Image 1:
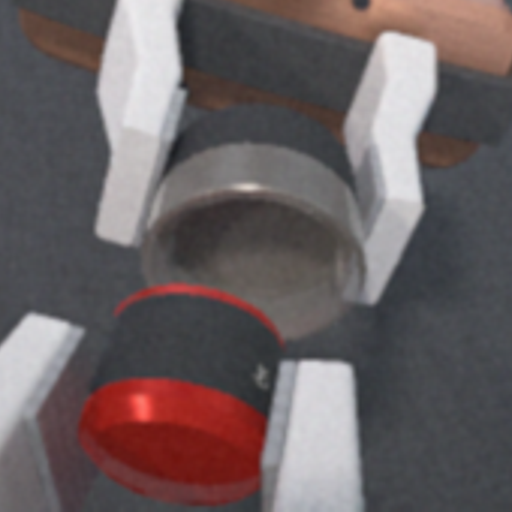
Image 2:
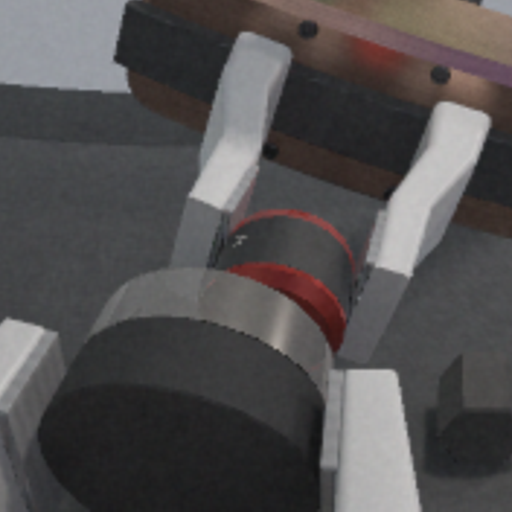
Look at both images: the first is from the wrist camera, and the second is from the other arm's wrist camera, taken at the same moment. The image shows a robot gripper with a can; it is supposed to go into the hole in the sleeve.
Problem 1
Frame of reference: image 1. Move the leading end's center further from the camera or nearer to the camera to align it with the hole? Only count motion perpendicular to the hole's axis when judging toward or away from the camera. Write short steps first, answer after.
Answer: Image 1: leading end at [199, 334], hole at [253, 274]
Image 2: leading end at [268, 332], hole at [213, 356]
Let g be the gap along the axis, d the offset away from image 1's camera, and s the offset to the right in image 1
s ≈ -6.5 mm
In image 1 it looks 9.4 mm out along the axis: 0.67 g + 0.74 d + 0.03 s = 9.4
In image 2 it looks 6.3 mm out along the axis: 0.69 g - 0.72 d - 0.06 s = 6.3
Solving: g = 11.4 mm, d = 2.7 mm
So: nearer
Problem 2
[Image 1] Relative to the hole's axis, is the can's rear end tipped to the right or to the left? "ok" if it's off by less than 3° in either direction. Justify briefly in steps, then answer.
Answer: Leading end at [199, 334]
20 mm back along its center line: [177, 447]
If it were straight, that would be at [184, 448]
The difference has a component of 6.8 px to the left
At about 8.94 px/mm, that's 6.8 / 8.94 = 0.8 mm
Its rear end leans asin(0.8 / 20) = 2° that way, so its leading end points to the right
So: ok
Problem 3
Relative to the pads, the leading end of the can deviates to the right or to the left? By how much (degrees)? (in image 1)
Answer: 4° left
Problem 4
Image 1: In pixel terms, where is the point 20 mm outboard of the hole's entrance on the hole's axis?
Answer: [247, 374]
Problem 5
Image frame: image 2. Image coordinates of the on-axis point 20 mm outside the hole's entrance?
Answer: [237, 279]
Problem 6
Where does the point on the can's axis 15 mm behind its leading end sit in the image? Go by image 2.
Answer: [283, 280]
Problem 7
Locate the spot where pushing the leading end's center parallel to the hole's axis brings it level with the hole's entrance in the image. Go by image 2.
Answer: [258, 380]
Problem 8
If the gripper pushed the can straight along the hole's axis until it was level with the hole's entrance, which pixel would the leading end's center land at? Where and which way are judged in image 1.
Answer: [206, 281]
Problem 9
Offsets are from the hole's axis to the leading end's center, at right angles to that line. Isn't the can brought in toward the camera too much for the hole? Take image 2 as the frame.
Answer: No
